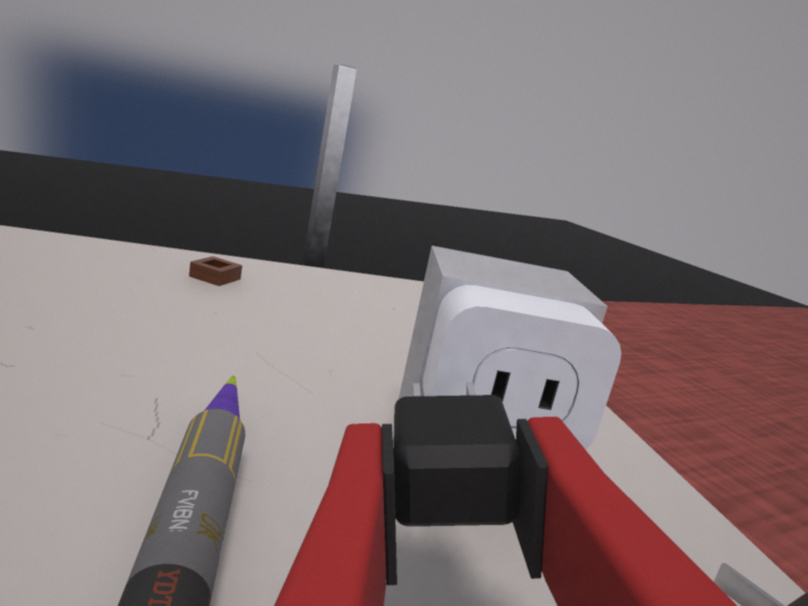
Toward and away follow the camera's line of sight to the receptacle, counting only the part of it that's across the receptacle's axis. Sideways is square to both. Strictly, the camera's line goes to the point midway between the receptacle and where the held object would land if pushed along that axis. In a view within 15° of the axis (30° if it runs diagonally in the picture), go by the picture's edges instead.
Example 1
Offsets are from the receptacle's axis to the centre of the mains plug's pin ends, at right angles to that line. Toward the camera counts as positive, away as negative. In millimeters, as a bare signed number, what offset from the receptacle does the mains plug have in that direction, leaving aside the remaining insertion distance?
9

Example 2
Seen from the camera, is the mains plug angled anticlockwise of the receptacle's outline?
Yes

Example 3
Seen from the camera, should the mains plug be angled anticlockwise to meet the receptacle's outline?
No

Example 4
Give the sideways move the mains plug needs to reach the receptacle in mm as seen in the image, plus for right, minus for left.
+19 mm

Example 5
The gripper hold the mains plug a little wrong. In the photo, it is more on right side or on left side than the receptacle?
Left side

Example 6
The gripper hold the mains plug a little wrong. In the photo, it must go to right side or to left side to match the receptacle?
Right side
